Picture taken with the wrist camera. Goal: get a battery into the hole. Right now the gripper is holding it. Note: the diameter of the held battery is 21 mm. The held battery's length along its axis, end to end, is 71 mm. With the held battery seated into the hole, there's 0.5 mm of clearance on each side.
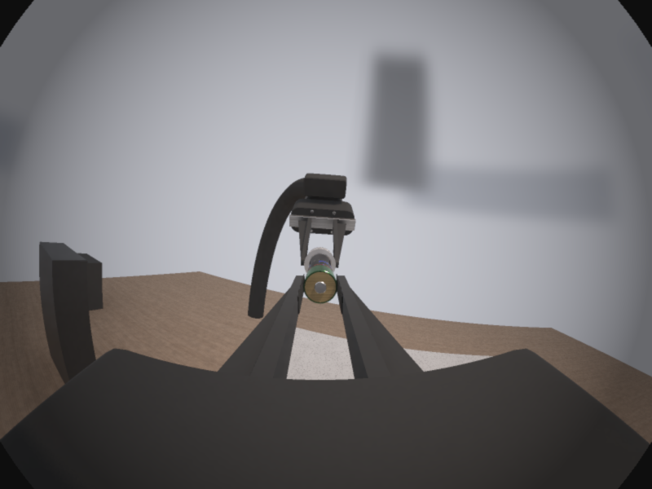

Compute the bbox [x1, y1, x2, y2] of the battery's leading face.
[308, 259, 331, 281]
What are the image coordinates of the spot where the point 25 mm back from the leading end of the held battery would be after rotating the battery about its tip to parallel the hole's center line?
(320, 275)
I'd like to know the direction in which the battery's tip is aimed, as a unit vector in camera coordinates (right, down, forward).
[-0.03, -0.04, 1.00]
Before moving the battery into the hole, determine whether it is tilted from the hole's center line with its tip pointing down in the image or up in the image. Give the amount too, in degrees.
0°
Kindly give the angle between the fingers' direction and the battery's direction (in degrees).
6
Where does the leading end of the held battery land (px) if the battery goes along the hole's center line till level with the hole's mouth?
(319, 266)
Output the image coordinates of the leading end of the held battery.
(319, 270)
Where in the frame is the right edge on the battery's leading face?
(331, 270)
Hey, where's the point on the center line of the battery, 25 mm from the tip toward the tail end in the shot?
(320, 275)
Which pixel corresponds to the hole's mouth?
(319, 264)
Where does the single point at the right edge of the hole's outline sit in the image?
(330, 264)
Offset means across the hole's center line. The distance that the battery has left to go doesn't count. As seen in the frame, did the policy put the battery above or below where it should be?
Below
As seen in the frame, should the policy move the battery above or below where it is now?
Above
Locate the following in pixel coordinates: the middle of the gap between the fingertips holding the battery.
(320, 280)
